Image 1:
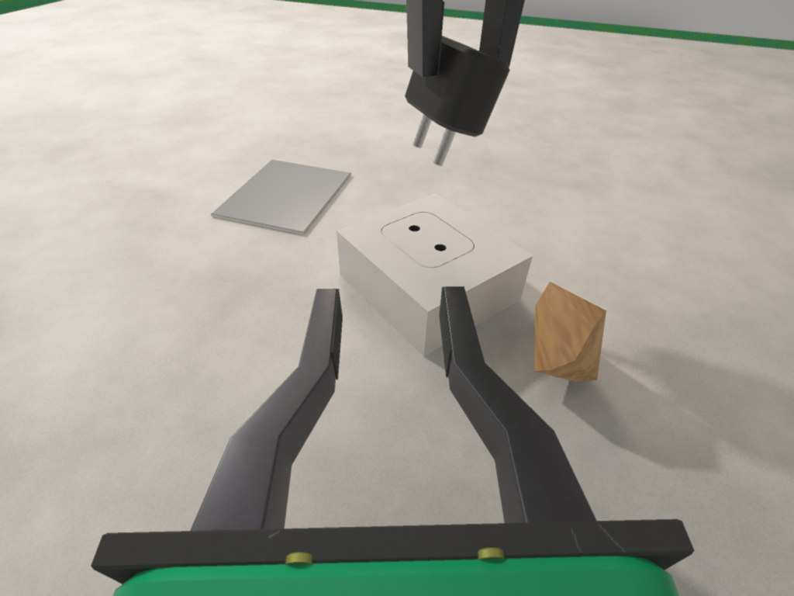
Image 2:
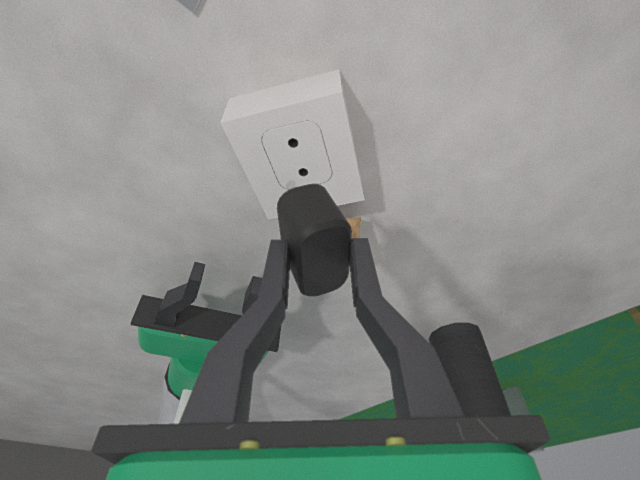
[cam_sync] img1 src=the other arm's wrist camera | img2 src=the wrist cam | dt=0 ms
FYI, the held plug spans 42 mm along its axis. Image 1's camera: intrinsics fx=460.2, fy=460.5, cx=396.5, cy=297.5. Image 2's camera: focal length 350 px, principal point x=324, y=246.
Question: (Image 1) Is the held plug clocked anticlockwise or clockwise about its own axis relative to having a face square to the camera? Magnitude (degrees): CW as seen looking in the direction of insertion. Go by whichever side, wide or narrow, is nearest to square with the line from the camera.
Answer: 34° anticlockwise
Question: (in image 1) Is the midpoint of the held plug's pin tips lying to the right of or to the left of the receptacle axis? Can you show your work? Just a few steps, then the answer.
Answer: Tip at x=426, y=155, receptacle at x=427, y=237
Gap along the axis ≈ 39.9 mm
Pushed straight in, it lands at x=421, y=234
Its miss has a component of 6.3 px to the left
Scale that way ≈ 2.12 px/mm
Offset = 6.3 / 2.12 = 3.0 mm
Answer: Left
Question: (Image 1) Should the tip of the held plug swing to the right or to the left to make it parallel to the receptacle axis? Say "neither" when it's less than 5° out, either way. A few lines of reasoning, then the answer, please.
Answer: Tip at x=426, y=155
30 mm back along its center line: x=454, y=80
If it were straight, that would be at x=432, y=79
The difference has a component of 23.0 px to the right
At about 2.65 px/mm, that's 23.0 / 2.65 = 8.7 mm
Its rear end leans asin(8.7 / 30) = 17° that way, so its tip points to the left
Answer: Right
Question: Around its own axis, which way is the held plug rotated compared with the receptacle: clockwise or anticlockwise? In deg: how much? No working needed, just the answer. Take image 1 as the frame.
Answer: 14° clockwise
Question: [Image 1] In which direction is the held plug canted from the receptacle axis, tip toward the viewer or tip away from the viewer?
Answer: Toward
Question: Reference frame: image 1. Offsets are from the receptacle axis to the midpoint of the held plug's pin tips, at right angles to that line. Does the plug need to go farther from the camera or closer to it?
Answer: Closer to the camera, by 2.0 mm.
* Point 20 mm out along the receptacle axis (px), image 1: x=430, y=200
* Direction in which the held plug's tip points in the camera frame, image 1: [-0.33, 0.80, 0.51]
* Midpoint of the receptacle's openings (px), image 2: x=298, y=158
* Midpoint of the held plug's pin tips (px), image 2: x=292, y=201
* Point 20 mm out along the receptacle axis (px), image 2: x=297, y=180
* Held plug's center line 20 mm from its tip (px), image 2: x=306, y=228
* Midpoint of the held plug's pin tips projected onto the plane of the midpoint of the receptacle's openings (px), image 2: x=295, y=153
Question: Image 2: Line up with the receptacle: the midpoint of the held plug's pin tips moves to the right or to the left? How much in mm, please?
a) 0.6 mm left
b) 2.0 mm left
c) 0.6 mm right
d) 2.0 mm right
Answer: d
